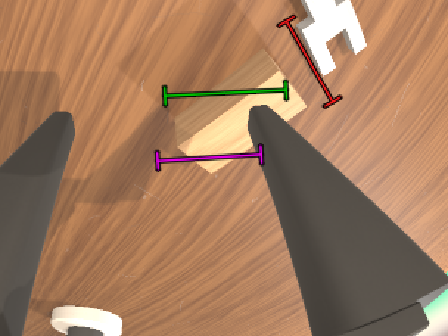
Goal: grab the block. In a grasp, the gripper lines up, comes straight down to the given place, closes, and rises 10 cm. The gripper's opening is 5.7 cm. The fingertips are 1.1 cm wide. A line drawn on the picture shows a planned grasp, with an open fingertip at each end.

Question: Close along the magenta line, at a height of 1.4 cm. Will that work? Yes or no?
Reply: No
